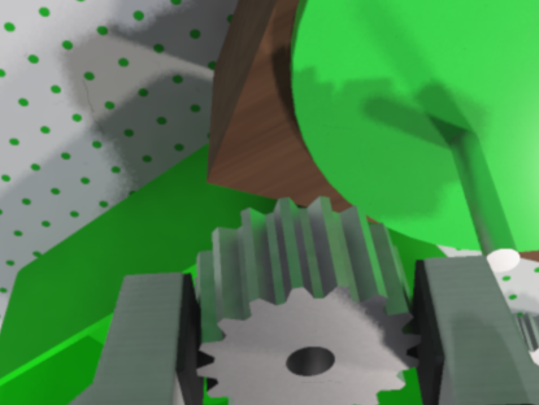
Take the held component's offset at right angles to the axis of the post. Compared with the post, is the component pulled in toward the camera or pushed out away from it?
Pulled in

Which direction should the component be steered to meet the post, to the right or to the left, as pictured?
It should be steered to the right.

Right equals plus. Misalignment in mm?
-36.2 mm

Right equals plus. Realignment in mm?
36.2 mm

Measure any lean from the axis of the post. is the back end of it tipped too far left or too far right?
right

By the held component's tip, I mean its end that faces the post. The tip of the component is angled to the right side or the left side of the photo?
It is angled to the left side.
